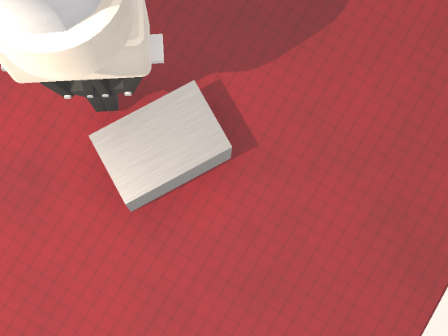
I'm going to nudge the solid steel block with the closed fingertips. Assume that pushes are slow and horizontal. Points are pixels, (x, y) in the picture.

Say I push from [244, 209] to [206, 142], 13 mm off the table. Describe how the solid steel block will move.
It slides, and turns counterclockwise by about 25° (seen from above).
